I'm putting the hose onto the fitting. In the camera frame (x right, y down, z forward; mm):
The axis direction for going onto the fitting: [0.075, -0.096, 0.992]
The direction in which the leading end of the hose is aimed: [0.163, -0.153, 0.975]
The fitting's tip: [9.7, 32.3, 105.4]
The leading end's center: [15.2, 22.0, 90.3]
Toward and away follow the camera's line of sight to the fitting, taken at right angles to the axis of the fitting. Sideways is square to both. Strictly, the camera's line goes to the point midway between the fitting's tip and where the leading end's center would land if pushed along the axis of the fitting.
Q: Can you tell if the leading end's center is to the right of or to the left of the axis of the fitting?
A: right

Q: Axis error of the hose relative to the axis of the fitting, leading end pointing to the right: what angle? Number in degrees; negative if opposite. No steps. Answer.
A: 5

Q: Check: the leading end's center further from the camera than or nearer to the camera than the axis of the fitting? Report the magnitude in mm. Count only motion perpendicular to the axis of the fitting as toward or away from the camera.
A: nearer, 10.7 mm

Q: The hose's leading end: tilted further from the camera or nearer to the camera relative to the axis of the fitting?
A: nearer
